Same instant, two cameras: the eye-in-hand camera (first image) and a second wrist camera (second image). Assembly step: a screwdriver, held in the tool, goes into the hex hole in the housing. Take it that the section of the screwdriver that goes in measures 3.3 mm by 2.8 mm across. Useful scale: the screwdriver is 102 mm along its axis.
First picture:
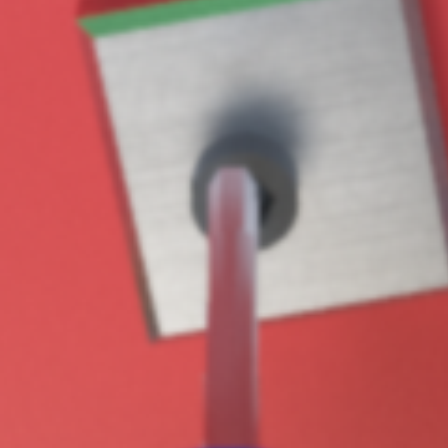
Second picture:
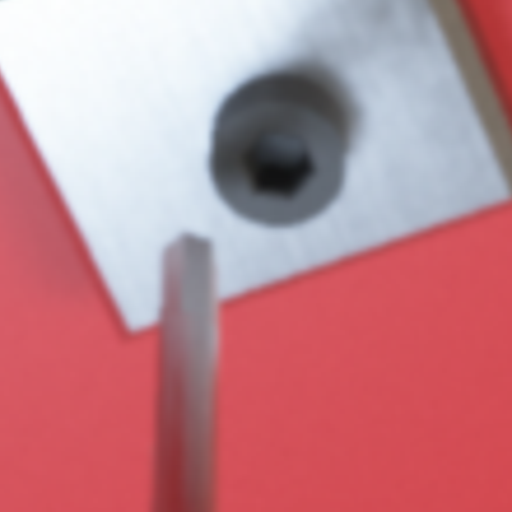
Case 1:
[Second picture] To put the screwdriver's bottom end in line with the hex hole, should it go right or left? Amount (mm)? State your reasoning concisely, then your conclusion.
Tip at (190, 255), hex hole at (277, 165)
Gap along the axis ≈ 7.9 mm
Pushed straight in, it lands at (198, 190)
Its miss has a component of 75.5 px left
Scale that way ≈ 17.57 px/mm
Offset = 75.5 / 17.57 = 4.3 mm
So: 4.3 mm right
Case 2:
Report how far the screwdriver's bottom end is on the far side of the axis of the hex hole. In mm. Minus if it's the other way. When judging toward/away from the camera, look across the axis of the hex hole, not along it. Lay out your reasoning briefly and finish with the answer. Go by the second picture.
The second picture: tip at (190, 255), hex hole at (277, 165)
The first picture: tip at (232, 184), hex hole at (244, 203)
Let g be the gap along the axis, d the offset away from the second picture's camera, and s the offset to the right in the second picture
s ≈ -4.3 mm
In the second picture it looks 5.3 mm out along the axis: 0.44 g + 0.9 d + 0.02 s = 5.3
In the first picture it looks -1.3 mm out along the axis: 0.39 g - 0.26 d + 0.89 s = -1.3
Solving: g = 7.9 mm, d = 2.1 mm
So: 2.1
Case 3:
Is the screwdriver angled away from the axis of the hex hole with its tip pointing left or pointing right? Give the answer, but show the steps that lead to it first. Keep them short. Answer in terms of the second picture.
Tip at (190, 255)
20 mm back along its center line: (185, 434)
If it were straight, that would be at (165, 440)
The difference has a component of 19.0 px right
At about 20.15 px/mm, that's 19.0 / 20.15 = 0.9 mm
Its tail end leans asin(0.9 / 20) = 3° that way, so its tip points left
So: left
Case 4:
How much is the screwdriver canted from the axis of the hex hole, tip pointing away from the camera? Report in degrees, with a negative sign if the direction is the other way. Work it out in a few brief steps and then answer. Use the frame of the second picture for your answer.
If it were straight, the screwdriver would be seen about 28° from end-on
It's seen about 26° from end-on
Its tail end leans 28 - 26 = 2° closer to the camera, so its tip points farther from the camera
So: 2
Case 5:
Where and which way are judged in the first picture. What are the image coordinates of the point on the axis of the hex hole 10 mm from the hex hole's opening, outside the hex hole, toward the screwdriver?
(243, 259)
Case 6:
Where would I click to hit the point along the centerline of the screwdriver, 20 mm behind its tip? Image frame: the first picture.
(231, 322)
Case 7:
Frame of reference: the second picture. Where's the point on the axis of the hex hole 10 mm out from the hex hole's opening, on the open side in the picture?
(270, 246)
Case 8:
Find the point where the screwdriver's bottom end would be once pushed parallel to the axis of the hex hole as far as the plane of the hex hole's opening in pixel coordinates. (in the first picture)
(234, 143)
